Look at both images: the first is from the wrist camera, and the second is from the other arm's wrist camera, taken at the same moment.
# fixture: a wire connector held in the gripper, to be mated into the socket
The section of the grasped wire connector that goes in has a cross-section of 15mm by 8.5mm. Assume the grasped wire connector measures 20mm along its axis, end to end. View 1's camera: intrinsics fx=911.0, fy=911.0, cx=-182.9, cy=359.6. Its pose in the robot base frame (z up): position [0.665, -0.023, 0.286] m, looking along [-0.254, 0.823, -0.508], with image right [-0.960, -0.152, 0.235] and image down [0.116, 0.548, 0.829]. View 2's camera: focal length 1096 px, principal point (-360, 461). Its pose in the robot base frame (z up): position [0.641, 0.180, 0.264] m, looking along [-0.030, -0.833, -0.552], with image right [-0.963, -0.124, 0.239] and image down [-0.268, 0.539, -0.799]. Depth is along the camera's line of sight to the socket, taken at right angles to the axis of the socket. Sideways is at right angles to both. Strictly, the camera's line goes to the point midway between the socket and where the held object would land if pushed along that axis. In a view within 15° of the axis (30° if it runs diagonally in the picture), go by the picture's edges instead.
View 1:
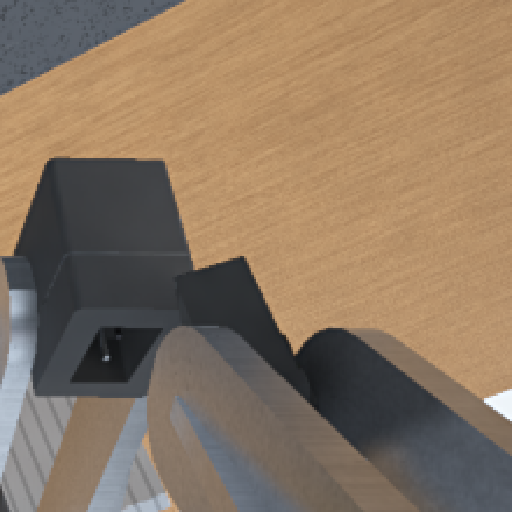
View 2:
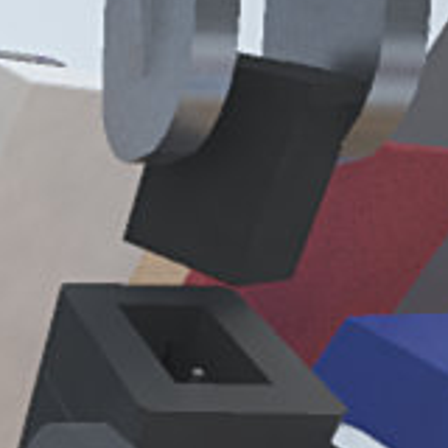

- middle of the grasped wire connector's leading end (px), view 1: (211, 299)
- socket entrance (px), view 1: (114, 356)
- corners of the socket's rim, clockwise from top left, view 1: (99, 327), (163, 327), (127, 383), (69, 382)
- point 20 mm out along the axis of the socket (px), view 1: (140, 483)
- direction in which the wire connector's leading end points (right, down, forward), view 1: [-0.07, -0.80, 0.60]
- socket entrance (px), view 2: (190, 342)
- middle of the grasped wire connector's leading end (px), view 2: (203, 260)
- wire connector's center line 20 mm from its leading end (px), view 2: (268, 65)
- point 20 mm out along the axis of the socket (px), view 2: (263, 136)
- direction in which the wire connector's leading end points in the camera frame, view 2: [-0.07, 0.87, 0.49]
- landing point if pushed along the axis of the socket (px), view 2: (200, 269)
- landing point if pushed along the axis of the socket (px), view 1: (210, 293)
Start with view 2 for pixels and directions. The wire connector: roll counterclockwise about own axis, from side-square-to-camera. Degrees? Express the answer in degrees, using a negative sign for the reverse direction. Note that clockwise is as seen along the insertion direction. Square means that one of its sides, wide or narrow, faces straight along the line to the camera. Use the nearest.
-36
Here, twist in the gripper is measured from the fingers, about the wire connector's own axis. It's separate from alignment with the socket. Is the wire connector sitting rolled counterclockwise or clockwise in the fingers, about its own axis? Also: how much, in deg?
counterclockwise, 25 degrees
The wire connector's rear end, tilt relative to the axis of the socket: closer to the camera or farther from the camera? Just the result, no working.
farther
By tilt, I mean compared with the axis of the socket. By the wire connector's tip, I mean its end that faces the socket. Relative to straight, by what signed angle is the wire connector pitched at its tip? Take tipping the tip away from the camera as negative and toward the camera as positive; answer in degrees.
+7°
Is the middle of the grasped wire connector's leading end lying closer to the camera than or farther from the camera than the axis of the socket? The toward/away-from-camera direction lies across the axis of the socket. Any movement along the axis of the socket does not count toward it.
farther
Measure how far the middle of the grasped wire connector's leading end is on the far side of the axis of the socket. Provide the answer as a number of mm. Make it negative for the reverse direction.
17.8
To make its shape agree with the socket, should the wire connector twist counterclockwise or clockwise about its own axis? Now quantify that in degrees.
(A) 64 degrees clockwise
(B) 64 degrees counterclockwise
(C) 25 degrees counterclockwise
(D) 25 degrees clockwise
D
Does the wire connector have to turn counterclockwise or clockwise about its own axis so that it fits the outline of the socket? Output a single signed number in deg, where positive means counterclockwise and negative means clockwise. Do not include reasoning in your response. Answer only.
-25
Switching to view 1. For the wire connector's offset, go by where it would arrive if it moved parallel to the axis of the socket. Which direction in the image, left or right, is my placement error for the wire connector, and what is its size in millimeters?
Right, 14.0 mm
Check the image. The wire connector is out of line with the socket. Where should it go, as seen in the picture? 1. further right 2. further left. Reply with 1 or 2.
2
